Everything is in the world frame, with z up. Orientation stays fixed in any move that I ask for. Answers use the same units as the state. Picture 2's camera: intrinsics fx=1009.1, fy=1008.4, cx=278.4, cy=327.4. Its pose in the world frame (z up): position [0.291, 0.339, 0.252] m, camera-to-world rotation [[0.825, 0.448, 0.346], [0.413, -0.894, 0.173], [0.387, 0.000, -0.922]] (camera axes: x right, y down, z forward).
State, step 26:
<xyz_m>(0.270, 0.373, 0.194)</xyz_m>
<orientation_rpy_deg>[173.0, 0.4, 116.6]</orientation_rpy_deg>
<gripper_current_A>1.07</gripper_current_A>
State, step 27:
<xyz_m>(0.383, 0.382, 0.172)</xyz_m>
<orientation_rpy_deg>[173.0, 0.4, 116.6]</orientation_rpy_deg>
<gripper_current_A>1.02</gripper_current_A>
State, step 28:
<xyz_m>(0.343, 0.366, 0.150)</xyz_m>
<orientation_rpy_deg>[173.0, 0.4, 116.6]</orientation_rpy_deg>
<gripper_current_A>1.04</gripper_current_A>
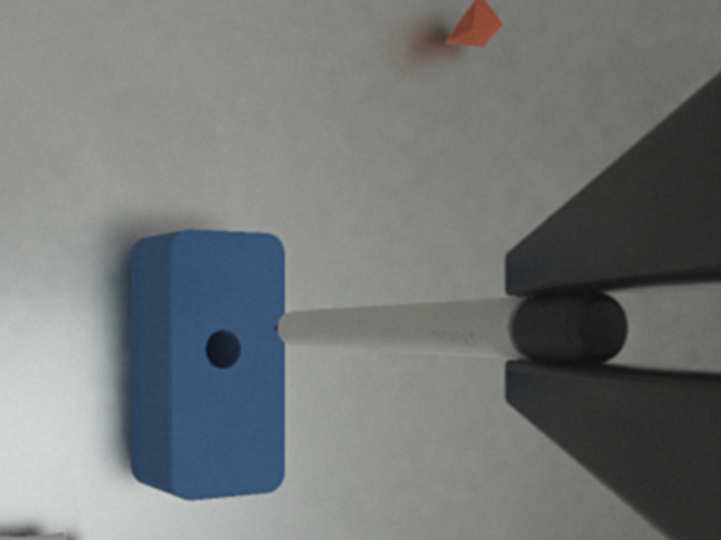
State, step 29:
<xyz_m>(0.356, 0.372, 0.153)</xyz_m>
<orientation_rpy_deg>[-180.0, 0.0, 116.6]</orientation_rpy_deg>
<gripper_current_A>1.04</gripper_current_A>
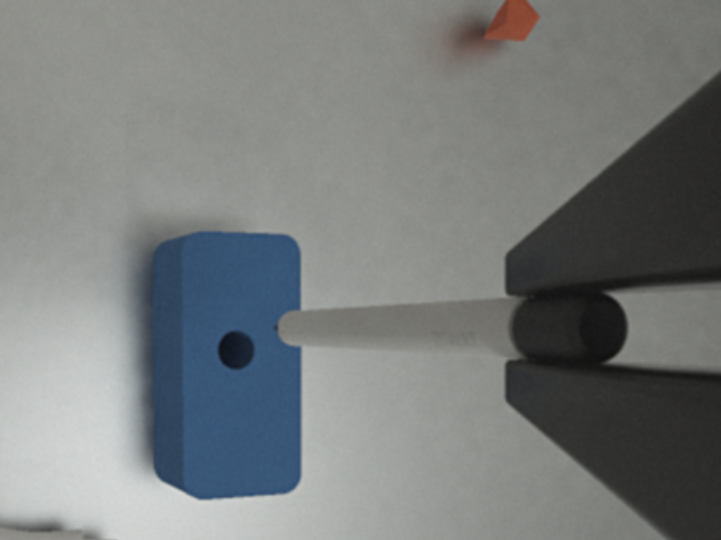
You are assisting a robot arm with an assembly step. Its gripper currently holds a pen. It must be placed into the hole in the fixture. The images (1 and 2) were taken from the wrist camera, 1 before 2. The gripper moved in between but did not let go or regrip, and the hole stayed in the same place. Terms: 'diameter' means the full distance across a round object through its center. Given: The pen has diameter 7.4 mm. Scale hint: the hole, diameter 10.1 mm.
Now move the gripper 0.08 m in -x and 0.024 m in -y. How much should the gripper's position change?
(-0.080, -0.024, 0.000)

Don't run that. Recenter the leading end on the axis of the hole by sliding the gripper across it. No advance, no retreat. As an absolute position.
(0.360, 0.368, 0.153)

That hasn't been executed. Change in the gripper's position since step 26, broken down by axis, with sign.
(0.086, -0.001, -0.041)
